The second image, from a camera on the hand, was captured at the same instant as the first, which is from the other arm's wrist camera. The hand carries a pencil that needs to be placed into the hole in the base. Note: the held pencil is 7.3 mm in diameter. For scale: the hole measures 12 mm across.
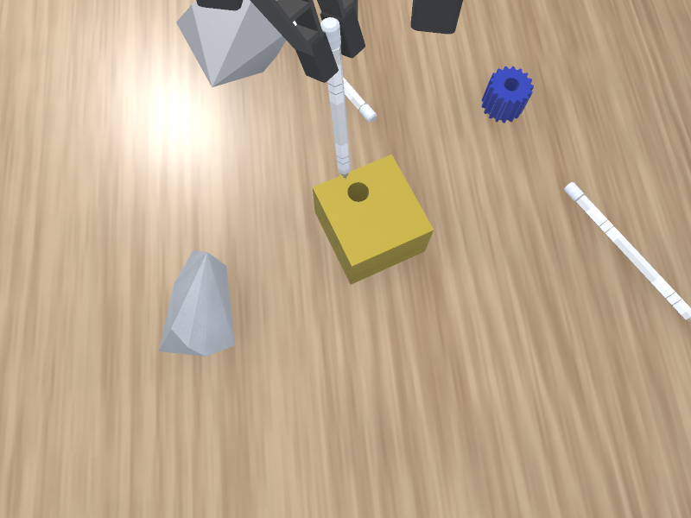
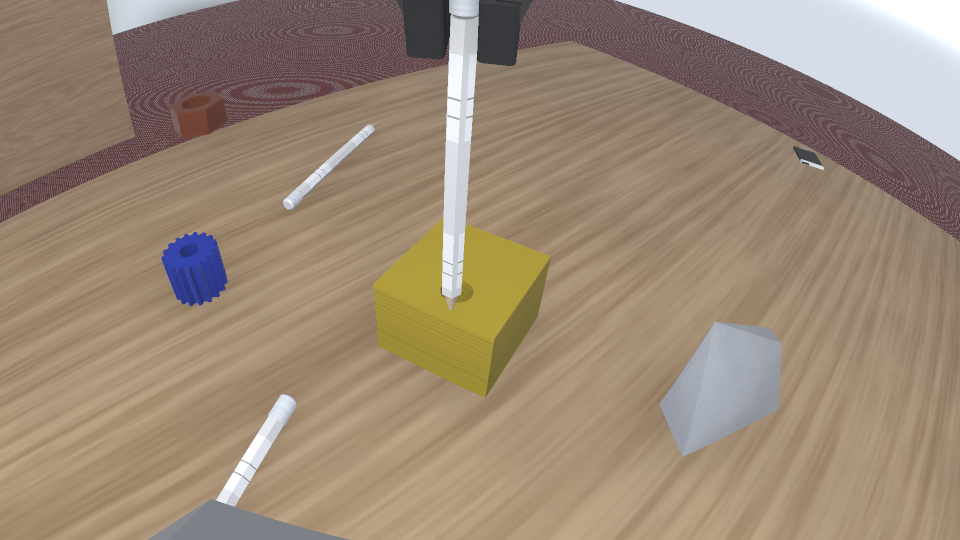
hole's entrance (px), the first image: [358, 192]
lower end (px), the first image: [345, 178]
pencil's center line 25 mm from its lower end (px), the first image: [342, 153]
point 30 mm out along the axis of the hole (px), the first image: [360, 165]
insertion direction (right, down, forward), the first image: [-0.01, 0.33, 0.95]
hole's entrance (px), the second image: [456, 291]
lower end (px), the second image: [450, 309]
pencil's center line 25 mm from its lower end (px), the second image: [452, 257]
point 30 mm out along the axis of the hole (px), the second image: [461, 223]
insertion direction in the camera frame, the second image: [-0.08, 0.75, 0.66]
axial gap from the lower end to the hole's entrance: 1 mm
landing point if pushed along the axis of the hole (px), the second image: [450, 311]
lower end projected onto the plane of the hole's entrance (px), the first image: [345, 179]
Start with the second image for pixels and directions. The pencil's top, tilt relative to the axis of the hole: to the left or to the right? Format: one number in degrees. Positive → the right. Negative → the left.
-1
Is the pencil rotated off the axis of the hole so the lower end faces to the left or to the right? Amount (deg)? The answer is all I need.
1 degree right
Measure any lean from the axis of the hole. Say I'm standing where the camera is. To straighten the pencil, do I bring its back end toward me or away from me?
Away
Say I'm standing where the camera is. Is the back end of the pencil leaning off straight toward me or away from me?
Toward
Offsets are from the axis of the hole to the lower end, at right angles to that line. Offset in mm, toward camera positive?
10 mm
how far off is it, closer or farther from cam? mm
closer, 10 mm
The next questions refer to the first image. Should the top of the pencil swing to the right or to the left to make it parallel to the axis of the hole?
right
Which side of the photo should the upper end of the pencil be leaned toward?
The right.
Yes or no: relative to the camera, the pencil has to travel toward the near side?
Yes
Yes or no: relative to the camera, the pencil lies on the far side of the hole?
Yes
